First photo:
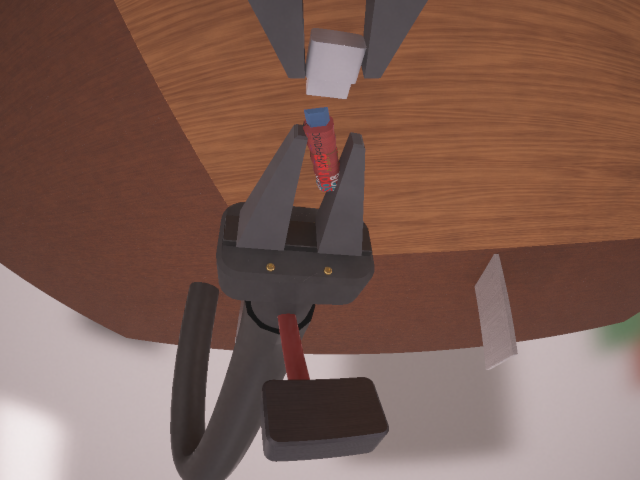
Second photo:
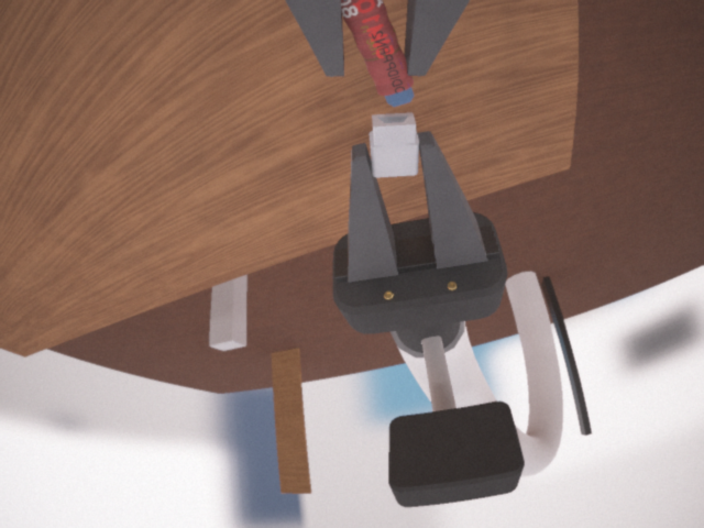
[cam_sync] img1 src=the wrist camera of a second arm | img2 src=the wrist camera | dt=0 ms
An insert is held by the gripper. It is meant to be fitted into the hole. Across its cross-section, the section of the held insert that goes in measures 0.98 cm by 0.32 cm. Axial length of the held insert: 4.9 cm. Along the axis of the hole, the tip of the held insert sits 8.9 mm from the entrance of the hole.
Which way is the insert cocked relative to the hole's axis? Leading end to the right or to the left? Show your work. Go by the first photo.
Leading end at (315, 110)
30 mm back along its center line: (324, 158)
If it were straight, that would be at (306, 158)
The difference has a component of 18.5 px to the right
At about 2.13 px/mm, that's 18.5 / 2.13 = 8.7 mm
Its back end leans asin(8.7 / 30) = 17° that way, so its leading end points to the left
=> Left
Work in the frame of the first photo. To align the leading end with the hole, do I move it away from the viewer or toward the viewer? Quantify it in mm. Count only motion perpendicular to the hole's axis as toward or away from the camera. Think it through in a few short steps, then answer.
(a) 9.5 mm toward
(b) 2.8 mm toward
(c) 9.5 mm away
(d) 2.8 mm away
The first photo: leading end at (315, 110), hole at (326, 90)
The second photo: leading end at (401, 102), hole at (393, 119)
Let g be the gap along the axis, d the offset away from the first photo's camera, and s the offset to the right in the first photo
s ≈ -2.4 mm
In the first photo it looks 8.9 mm out along the axis: 0.81 g - 0.58 d - 0.01 s = 8.9
In the second photo it looks 6.2 mm out along the axis: 0.83 g + 0.54 d - 0.13 s = 6.2
Solving: g = 8.9 mm, d = -2.8 mm
=> d
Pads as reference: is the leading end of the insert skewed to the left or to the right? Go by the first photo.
Left
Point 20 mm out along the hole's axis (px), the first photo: (318, 126)
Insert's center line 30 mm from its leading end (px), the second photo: (371, 27)
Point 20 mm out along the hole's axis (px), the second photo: (392, 71)
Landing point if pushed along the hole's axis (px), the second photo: (401, 122)
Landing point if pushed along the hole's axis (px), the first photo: (319, 93)
